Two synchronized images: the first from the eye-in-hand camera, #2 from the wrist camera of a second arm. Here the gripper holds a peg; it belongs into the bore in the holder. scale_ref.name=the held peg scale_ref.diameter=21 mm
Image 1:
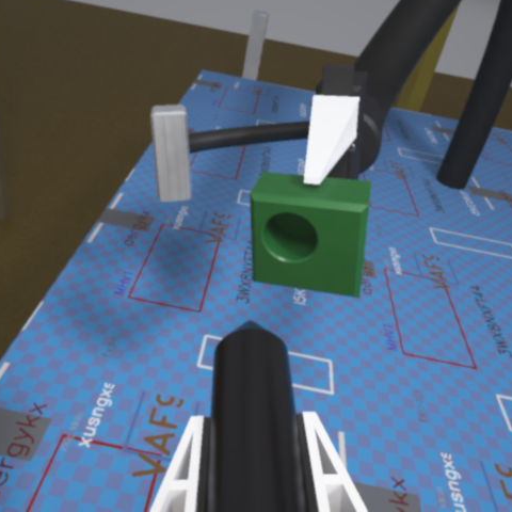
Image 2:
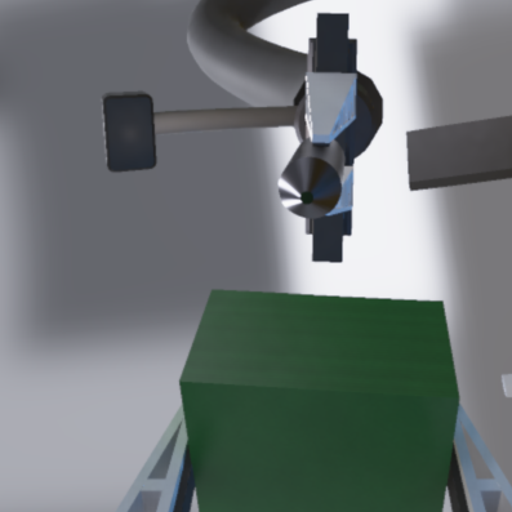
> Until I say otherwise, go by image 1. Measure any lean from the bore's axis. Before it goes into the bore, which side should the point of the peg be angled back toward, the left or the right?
It should be angled back toward the right.
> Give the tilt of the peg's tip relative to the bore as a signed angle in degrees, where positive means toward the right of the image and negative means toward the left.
-17°
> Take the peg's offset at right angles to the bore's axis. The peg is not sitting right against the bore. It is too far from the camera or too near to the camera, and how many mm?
Too near to the camera, by 5.3 mm.
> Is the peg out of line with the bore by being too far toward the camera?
Yes
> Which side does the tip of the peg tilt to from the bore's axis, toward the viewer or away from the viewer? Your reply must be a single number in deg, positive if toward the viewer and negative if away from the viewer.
-6
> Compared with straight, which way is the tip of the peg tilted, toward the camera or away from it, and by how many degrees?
Away from the camera, 6°
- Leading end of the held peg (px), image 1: (250, 326)
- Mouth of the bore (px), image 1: (289, 238)
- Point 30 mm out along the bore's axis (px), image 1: (272, 280)
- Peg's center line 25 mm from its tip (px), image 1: (252, 393)
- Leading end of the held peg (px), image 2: (306, 197)
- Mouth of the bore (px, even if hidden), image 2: (305, 349)
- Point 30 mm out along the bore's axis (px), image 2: (316, 260)
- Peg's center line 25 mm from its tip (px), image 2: (312, 179)
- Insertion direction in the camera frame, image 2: [-0.07, 0.43, -0.90]
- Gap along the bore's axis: 60.3 mm
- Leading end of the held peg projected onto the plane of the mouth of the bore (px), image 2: (280, 349)
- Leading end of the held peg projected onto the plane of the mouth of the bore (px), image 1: (290, 227)
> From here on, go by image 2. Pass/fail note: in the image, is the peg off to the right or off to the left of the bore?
Off to the left
